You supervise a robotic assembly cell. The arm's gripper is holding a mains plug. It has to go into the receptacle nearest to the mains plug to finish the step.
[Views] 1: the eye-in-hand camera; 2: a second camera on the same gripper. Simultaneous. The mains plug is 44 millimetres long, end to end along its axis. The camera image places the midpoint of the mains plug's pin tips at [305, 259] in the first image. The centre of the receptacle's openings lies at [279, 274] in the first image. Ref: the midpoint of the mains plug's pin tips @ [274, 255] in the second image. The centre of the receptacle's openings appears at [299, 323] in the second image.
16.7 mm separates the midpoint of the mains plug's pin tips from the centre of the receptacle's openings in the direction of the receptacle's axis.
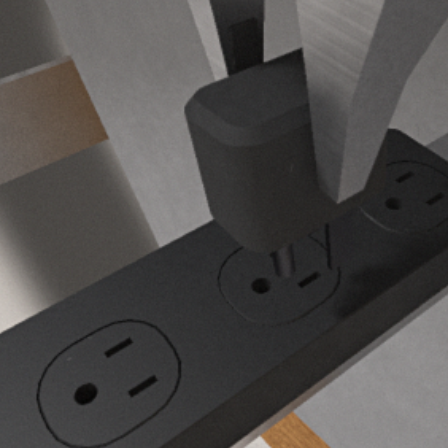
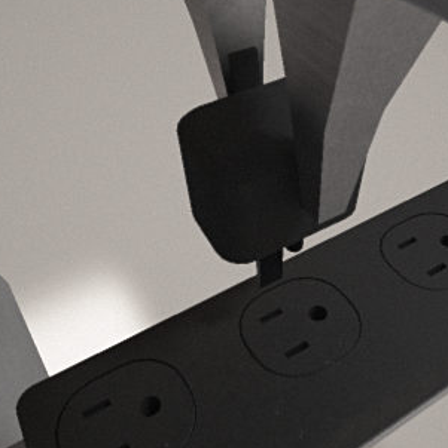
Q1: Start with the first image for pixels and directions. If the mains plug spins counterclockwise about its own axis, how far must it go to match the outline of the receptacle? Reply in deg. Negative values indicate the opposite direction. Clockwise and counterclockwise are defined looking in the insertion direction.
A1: 0.9

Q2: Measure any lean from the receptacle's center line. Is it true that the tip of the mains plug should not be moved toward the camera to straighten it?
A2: Yes

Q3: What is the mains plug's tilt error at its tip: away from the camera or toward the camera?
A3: The tip is off by 5.6° toward the camera.

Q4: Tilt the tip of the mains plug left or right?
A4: Left

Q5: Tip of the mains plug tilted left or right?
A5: Right

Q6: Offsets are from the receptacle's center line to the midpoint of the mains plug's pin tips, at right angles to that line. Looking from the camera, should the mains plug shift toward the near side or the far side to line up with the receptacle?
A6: Far side
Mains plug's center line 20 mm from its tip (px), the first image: [298, 190]
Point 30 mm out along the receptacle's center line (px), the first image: [273, 191]
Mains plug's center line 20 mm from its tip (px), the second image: [275, 202]
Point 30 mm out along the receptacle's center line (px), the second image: [299, 247]
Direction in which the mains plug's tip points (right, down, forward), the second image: [-0.03, 0.60, 0.80]
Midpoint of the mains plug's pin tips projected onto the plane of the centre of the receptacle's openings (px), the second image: [277, 295]
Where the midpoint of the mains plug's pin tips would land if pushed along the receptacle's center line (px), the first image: [306, 301]
